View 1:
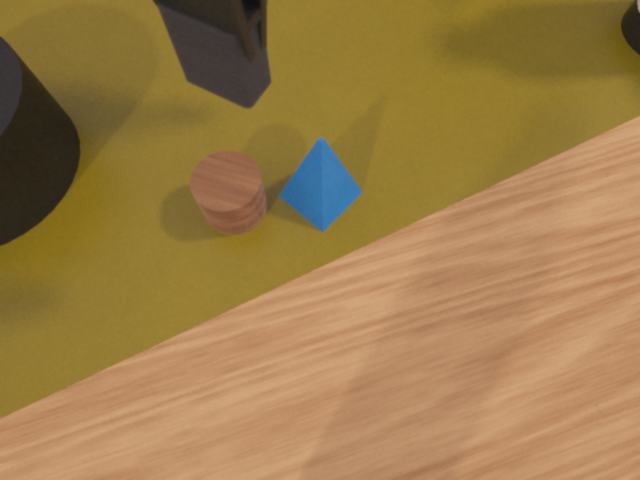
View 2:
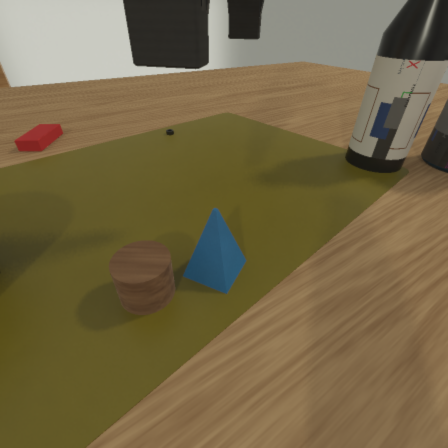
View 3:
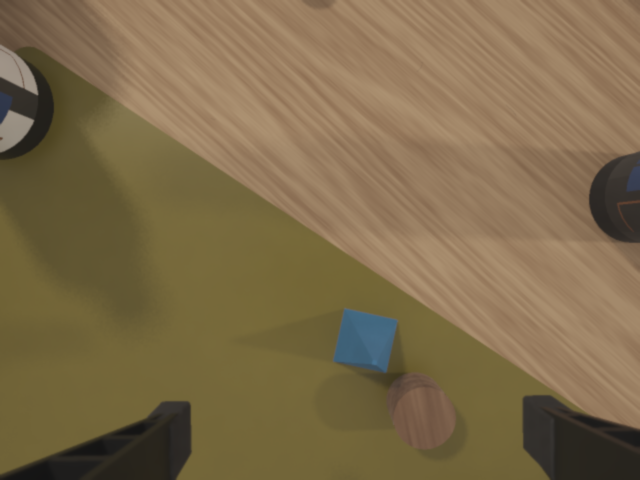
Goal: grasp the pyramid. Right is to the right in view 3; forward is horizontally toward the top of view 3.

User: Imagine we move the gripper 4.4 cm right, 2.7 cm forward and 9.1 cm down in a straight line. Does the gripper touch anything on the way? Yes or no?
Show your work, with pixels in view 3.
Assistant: Path of the gripper's tip: (356, 425) to (431, 298)
Height above the table: 11.8 cm to 2.6 cm
Nothing is in the way.
Answer: No
